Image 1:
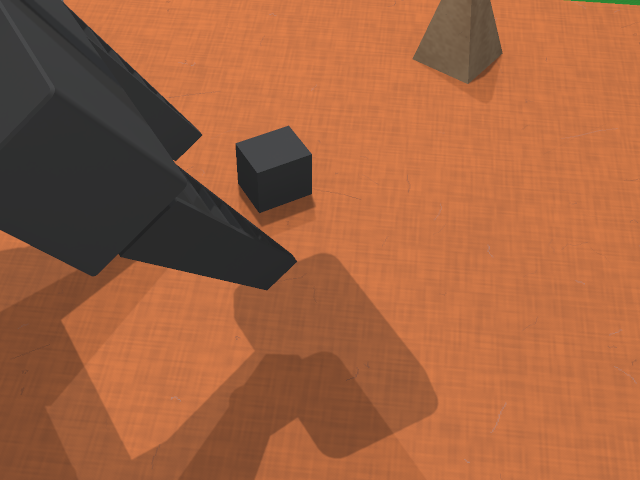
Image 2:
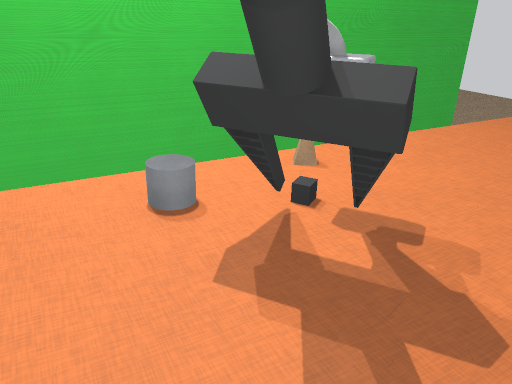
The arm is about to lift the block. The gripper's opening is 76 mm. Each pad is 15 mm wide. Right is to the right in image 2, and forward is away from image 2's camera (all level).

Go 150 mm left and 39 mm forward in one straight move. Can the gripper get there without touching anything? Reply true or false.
false
